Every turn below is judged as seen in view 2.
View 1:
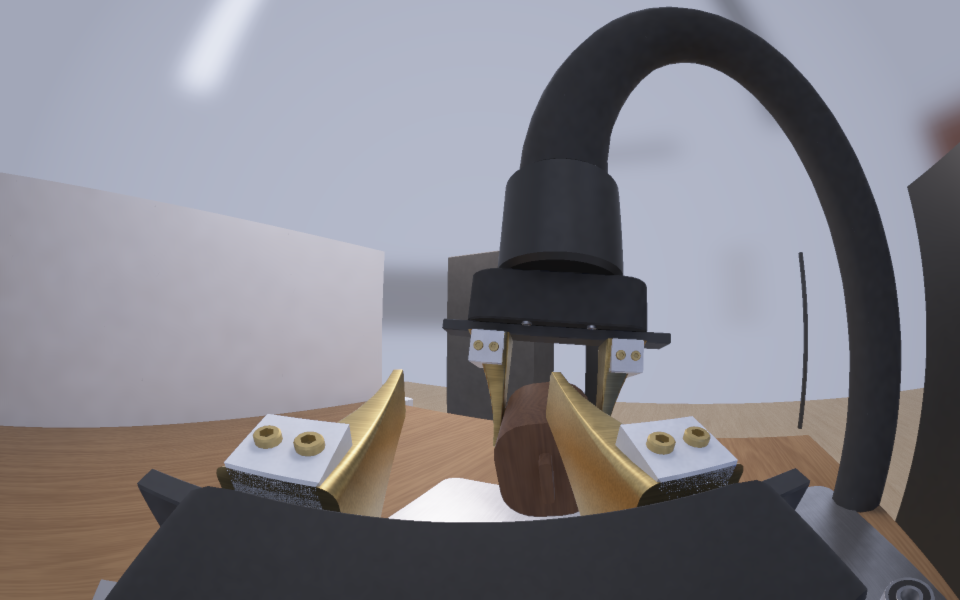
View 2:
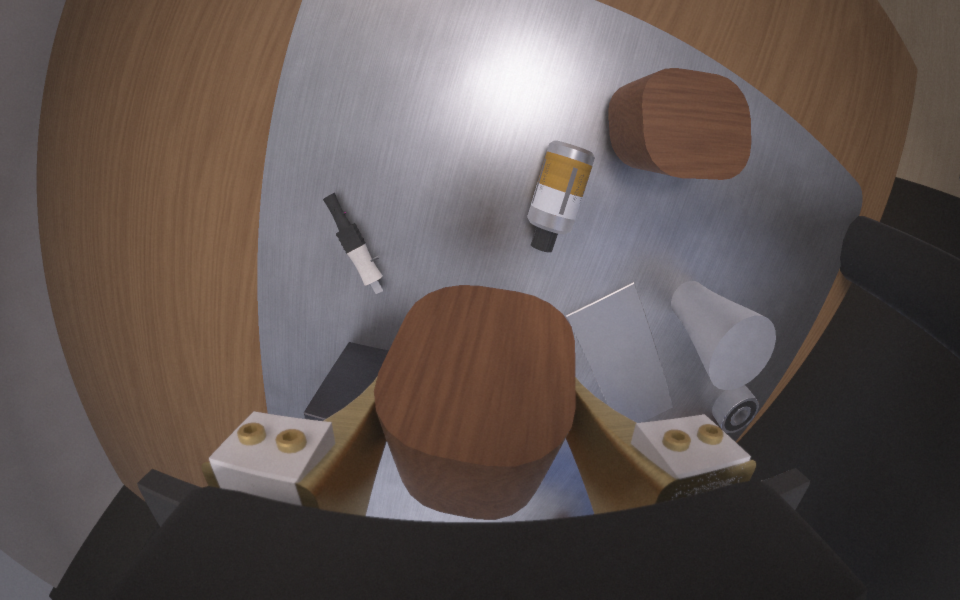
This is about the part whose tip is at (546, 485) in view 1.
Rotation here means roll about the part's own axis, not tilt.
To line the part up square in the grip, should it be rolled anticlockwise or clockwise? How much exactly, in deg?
anticlockwise, 11.3°

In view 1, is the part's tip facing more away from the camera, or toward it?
toward
